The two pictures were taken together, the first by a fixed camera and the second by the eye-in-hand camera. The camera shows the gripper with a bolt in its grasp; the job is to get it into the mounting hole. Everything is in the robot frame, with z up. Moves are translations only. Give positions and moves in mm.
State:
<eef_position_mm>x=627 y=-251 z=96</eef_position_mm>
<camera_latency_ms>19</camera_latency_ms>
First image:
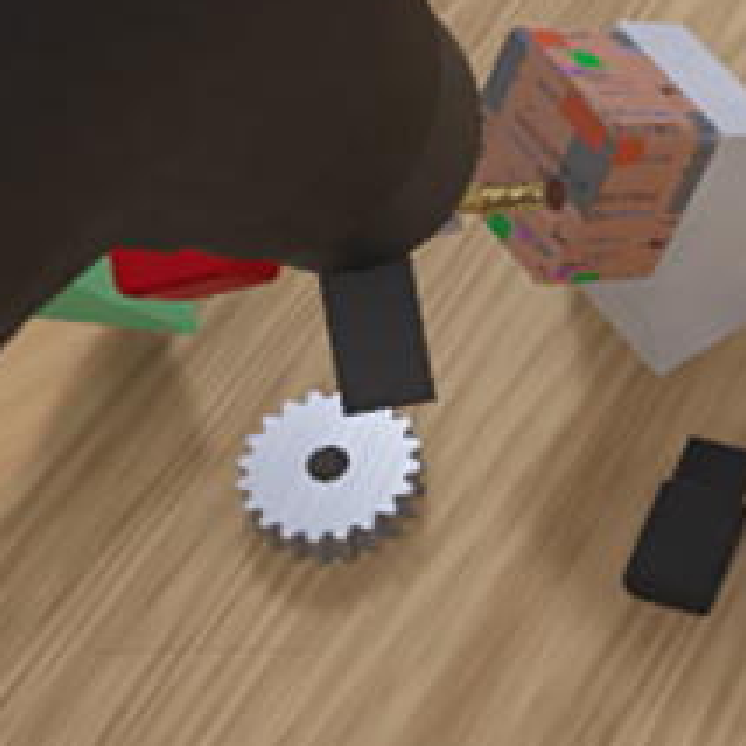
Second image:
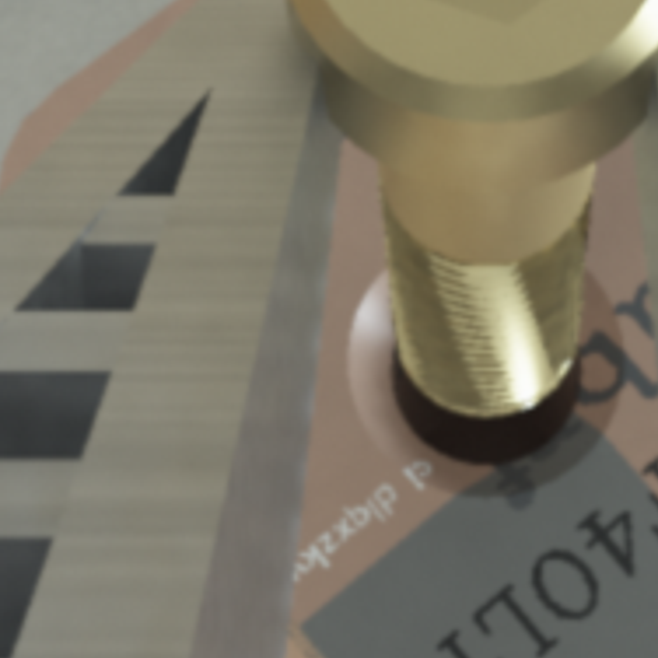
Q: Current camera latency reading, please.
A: 19 ms
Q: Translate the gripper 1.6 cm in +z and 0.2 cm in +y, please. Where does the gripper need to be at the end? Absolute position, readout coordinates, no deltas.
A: x=627 y=-249 z=112
